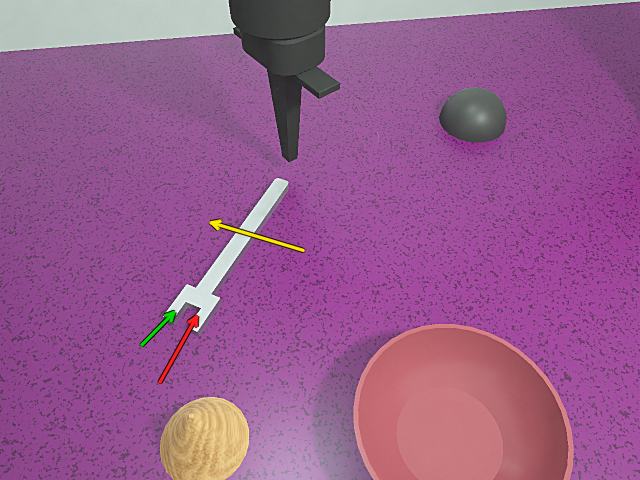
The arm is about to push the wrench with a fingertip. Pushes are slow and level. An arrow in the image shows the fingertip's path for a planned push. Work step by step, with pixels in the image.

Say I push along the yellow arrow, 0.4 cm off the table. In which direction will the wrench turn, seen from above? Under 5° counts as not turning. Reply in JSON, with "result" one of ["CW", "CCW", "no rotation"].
Center of mass: (233, 253)
Path: (303, 250) to (211, 222)
Looking along the push, its line passes 2.4 cm right of the center of mass.
Pushing on the right turns it counterclockwise.
Answer: {"result": "CCW"}
